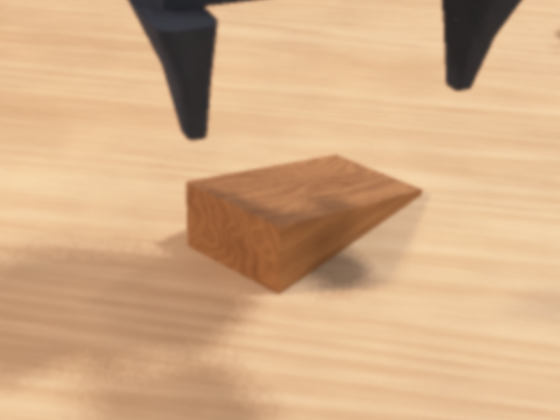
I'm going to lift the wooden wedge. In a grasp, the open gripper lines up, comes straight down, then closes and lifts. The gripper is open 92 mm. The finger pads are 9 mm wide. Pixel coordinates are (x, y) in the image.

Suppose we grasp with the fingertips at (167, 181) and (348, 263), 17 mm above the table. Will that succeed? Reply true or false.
true
